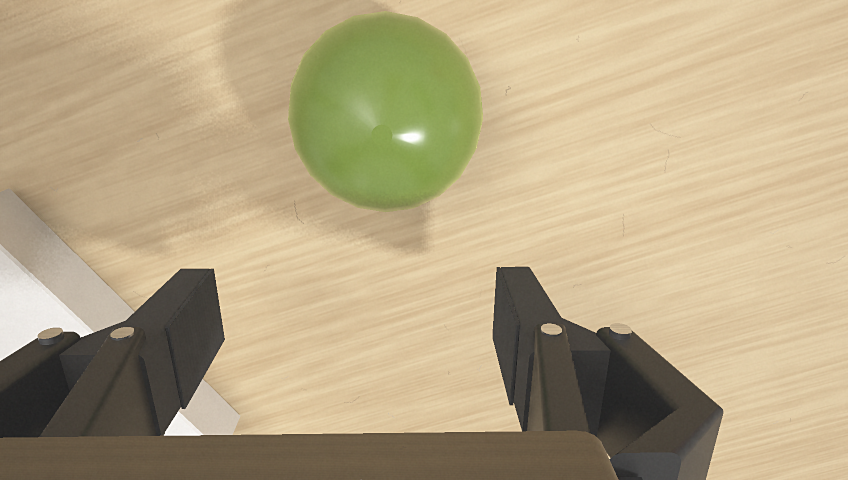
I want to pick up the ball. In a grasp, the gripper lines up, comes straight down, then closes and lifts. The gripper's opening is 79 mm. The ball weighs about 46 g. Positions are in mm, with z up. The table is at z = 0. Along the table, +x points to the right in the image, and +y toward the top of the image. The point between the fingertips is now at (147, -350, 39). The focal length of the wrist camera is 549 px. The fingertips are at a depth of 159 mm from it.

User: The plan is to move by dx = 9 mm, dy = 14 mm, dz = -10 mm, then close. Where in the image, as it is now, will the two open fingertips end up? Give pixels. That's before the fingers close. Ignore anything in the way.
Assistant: (253, 246) and (521, 245)

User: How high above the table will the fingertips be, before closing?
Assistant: 30 mm

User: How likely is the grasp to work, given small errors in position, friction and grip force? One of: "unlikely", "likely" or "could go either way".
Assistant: unlikely

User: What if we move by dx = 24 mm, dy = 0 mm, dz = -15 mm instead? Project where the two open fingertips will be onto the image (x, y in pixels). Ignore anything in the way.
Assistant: (311, 280) and (561, 278)

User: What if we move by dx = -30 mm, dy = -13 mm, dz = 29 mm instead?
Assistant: (67, 409) and (388, 406)

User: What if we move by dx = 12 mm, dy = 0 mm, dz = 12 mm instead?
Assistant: (249, 326) and (543, 324)
